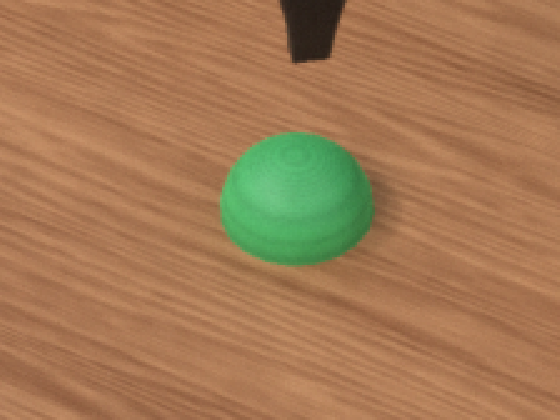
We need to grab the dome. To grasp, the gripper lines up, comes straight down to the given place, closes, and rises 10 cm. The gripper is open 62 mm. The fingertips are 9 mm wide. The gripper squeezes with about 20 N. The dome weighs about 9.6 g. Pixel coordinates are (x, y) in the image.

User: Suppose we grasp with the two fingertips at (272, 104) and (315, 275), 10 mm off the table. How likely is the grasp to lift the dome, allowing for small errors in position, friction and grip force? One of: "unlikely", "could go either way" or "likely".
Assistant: could go either way
